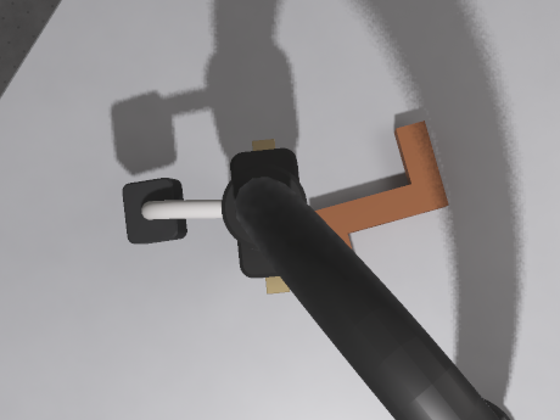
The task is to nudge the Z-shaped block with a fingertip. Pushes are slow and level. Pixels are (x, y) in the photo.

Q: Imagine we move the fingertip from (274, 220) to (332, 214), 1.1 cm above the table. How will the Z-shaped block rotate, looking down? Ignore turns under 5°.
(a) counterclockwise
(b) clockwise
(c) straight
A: c
